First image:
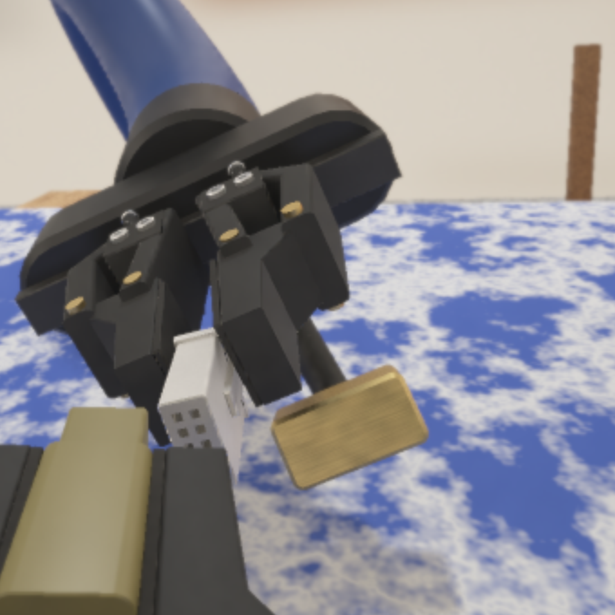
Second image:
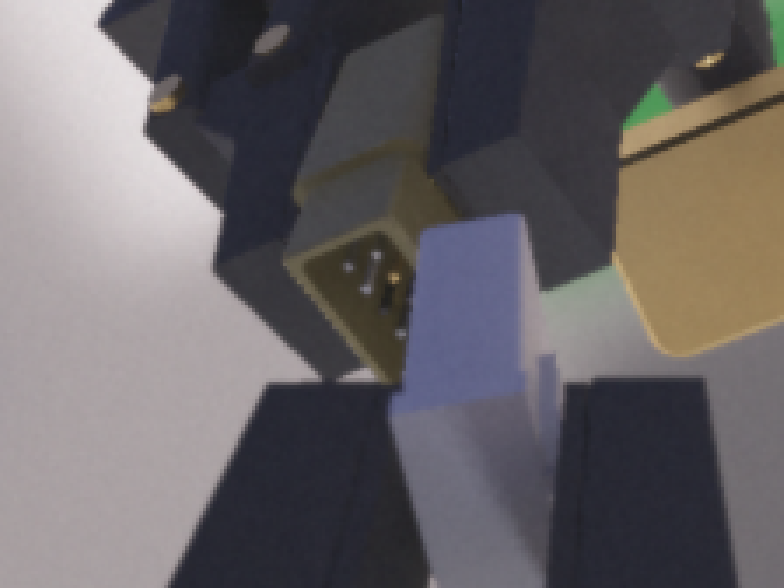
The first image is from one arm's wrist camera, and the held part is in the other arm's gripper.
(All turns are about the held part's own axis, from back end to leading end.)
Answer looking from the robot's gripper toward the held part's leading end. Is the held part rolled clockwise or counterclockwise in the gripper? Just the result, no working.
Counterclockwise
